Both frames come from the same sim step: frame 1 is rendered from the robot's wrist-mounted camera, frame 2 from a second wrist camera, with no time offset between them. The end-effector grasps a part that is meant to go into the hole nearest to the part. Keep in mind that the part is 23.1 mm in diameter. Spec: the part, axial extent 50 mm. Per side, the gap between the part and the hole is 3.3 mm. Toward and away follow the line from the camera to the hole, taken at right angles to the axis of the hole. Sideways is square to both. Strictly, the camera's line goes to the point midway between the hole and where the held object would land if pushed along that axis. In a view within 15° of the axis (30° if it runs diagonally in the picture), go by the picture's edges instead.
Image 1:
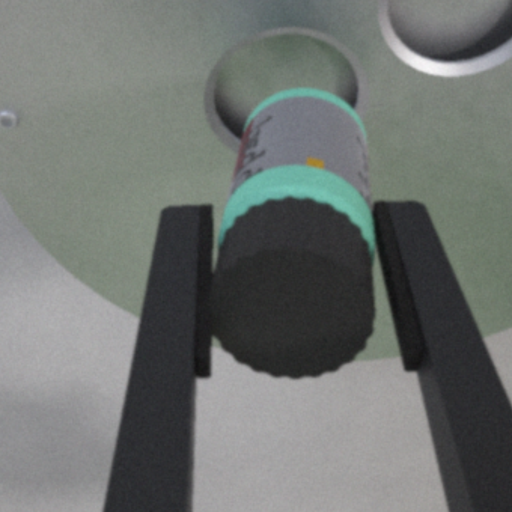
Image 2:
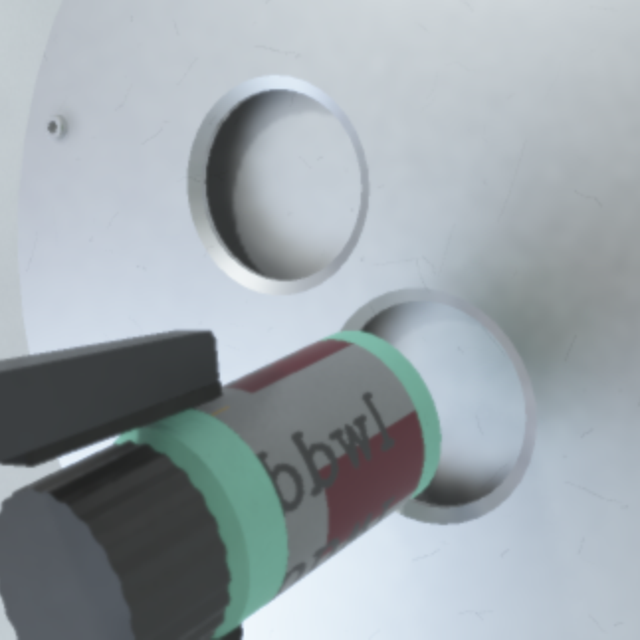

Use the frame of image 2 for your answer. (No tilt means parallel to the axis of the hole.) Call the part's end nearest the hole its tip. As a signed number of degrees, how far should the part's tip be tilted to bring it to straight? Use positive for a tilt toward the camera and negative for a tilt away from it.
-12°
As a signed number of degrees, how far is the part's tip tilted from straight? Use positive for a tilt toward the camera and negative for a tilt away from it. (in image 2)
+12°
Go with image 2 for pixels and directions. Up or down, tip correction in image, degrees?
Down 3°
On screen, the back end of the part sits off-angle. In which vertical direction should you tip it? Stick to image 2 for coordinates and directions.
Up
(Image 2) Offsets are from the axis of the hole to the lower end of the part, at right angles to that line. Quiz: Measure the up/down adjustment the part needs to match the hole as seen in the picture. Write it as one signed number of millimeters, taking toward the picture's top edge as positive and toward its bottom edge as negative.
-2 mm
